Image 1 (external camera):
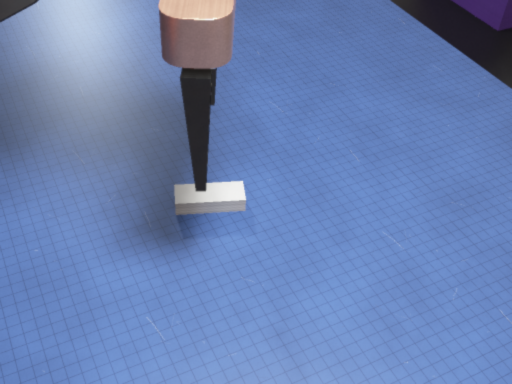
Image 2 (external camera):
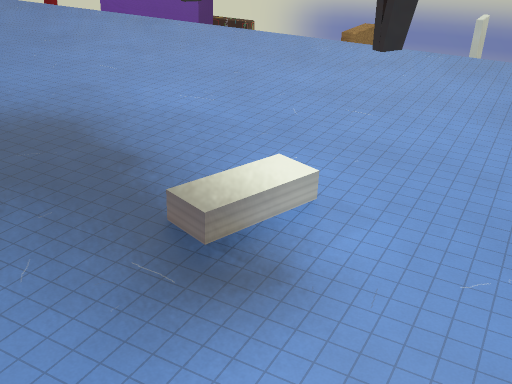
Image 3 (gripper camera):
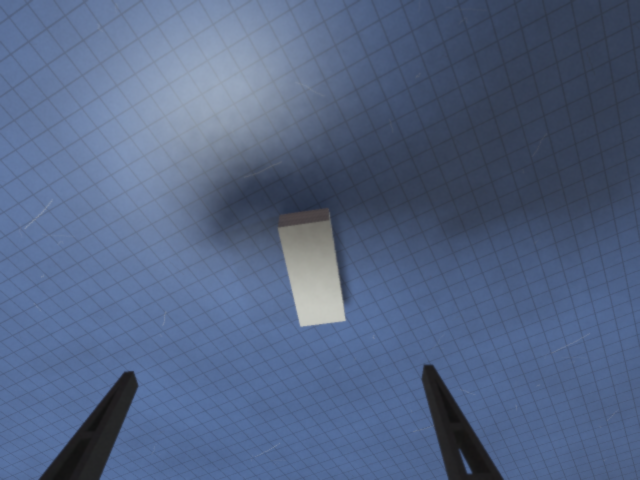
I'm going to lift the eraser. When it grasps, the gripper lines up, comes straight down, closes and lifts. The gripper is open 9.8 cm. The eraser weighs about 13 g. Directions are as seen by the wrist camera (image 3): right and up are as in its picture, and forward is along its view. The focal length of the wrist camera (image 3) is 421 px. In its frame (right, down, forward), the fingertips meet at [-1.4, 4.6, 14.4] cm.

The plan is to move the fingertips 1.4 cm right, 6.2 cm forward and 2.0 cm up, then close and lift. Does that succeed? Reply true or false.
true

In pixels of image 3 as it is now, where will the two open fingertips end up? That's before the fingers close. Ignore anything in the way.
[220, 295] and [420, 290]

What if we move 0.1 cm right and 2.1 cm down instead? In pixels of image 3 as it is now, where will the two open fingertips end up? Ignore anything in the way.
[138, 441] and [424, 434]

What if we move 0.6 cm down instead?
[136, 395] and [422, 388]

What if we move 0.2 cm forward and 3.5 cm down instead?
[139, 478] and [420, 471]

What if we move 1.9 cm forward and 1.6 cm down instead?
[157, 405] and [410, 399]

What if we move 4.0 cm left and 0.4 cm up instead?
[19, 366] and [306, 359]

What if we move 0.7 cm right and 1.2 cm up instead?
[156, 342] and [442, 336]
